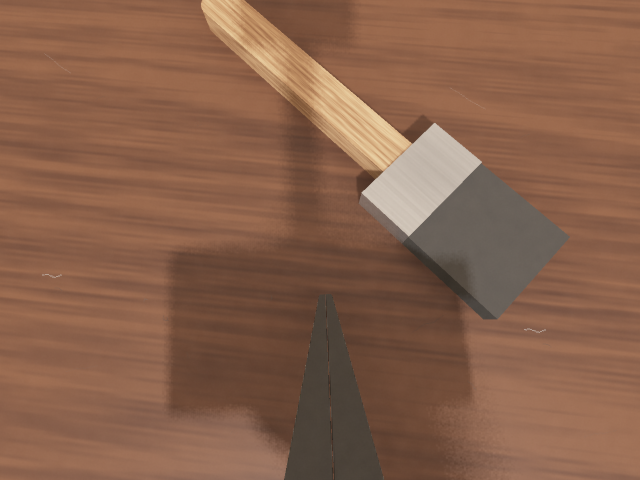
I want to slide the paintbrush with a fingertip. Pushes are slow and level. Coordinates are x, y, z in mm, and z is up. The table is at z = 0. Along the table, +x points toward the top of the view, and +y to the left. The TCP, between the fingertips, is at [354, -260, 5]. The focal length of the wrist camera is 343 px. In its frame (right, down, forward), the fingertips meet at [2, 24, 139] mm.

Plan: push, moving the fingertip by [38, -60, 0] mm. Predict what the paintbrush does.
It slides, and turns counterclockwise by about 15° (seen from above).

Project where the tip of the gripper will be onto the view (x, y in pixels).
[465, 209]

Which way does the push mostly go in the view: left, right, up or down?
right

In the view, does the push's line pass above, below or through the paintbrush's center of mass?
Below it

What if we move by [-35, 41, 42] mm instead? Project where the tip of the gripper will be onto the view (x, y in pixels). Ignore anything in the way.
[170, 425]
